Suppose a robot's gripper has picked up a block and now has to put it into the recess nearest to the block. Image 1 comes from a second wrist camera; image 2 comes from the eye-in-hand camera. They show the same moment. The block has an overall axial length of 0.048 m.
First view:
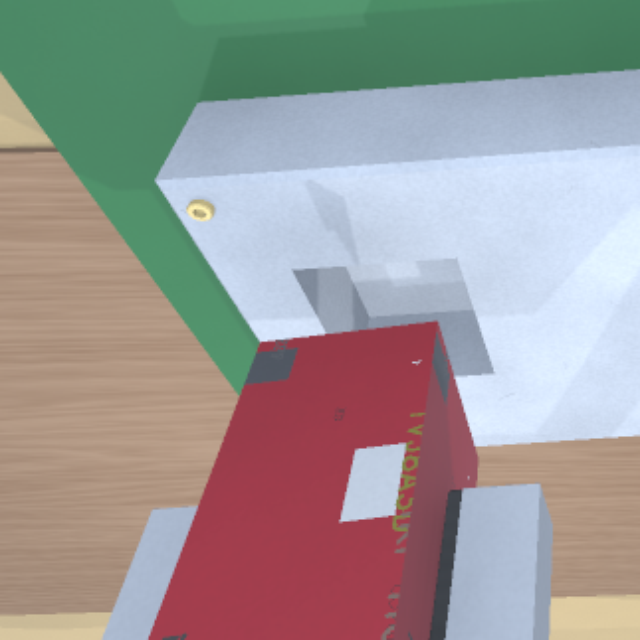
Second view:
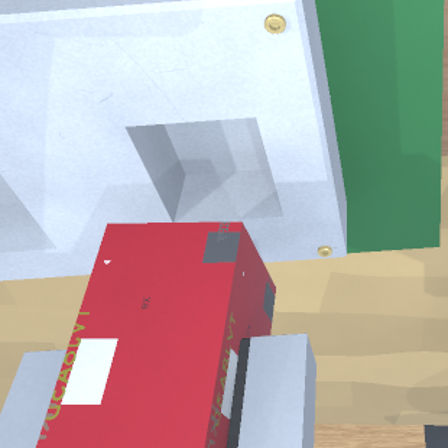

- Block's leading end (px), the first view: [377, 404]
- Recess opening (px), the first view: [401, 326]
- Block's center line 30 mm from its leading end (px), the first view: [341, 581]
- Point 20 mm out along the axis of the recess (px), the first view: [381, 423]
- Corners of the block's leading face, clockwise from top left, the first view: [260, 342], [438, 320], [478, 458], [325, 477]
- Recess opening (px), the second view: [211, 175]
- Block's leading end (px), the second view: [199, 258]
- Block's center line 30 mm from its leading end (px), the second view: [168, 409]
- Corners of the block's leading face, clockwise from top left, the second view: [107, 223], [242, 221], [276, 287], [165, 288]
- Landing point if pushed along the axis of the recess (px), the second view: [213, 188]
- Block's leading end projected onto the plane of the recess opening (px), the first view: [397, 309]

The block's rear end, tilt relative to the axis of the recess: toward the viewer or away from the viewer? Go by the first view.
Toward

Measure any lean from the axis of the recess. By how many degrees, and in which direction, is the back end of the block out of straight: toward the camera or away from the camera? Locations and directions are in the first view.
9°, toward the camera

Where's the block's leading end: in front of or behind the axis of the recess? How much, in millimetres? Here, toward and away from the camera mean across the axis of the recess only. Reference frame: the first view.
In front, 5 mm

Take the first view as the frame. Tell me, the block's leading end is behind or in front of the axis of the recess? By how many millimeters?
In front, 5 mm
